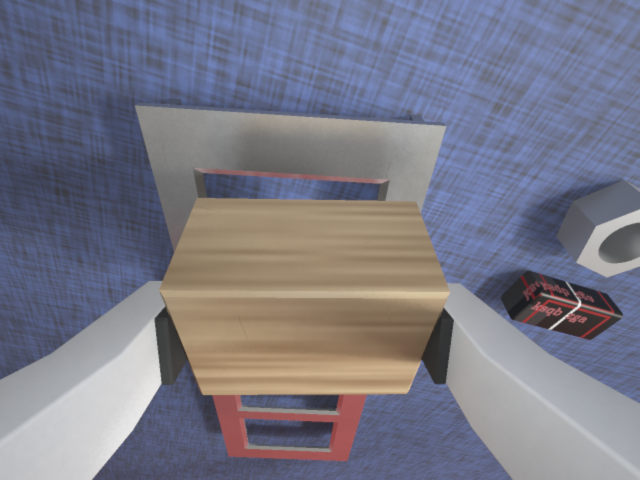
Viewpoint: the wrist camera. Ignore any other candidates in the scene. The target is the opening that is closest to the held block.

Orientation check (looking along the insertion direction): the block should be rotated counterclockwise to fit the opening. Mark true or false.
False

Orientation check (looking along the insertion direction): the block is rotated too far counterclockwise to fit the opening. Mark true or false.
True

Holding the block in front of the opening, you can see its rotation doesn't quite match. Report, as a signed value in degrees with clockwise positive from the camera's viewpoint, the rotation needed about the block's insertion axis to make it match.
+1.7 degrees

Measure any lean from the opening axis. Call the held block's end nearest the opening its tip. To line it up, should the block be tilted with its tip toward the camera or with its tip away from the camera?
Tilt it 1.6° with its tip away from the camera.

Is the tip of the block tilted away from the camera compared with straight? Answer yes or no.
no

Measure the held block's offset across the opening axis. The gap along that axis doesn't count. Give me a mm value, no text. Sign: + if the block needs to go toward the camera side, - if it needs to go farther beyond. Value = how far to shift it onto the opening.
-7.9

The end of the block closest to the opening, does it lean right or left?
It leans left.

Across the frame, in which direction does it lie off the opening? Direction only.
right
